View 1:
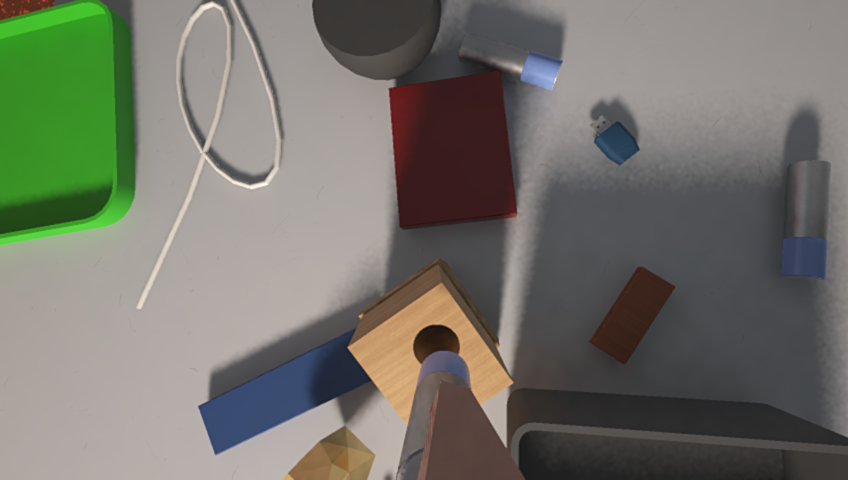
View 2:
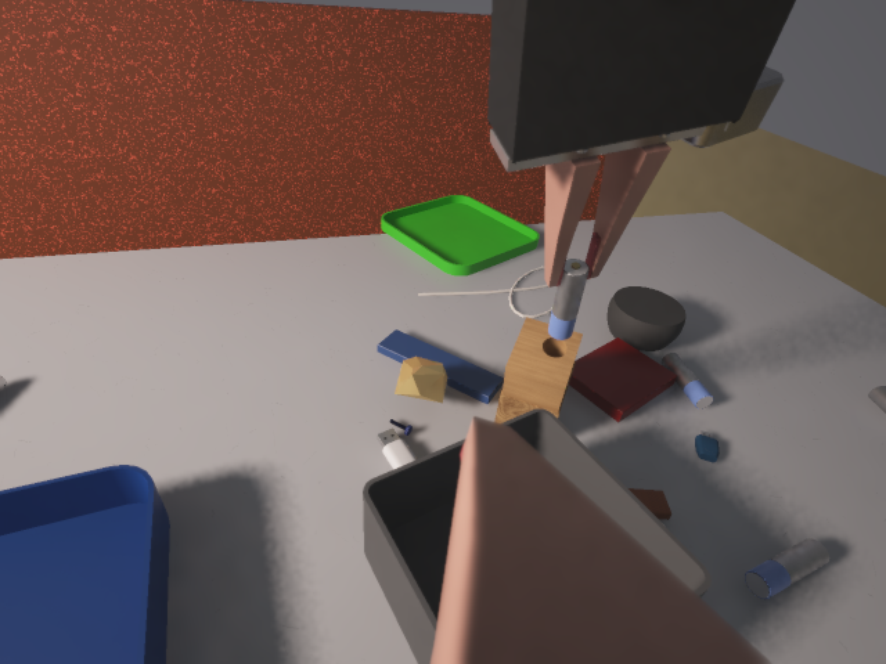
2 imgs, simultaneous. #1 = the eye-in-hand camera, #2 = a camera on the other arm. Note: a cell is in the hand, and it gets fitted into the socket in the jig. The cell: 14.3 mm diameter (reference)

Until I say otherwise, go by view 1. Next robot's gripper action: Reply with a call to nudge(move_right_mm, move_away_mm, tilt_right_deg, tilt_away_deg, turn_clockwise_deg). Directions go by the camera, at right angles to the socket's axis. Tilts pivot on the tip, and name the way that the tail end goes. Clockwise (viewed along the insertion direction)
nudge(-1.6, -1.0, 4, 5, 0)
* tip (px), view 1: (444, 375)
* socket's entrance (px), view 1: (436, 347)
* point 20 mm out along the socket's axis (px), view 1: (438, 373)
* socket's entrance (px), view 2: (554, 347)
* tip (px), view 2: (560, 331)
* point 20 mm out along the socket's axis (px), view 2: (559, 328)
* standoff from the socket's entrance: 19 mm
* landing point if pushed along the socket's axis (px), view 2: (555, 349)
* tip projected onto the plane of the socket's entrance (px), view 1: (441, 349)
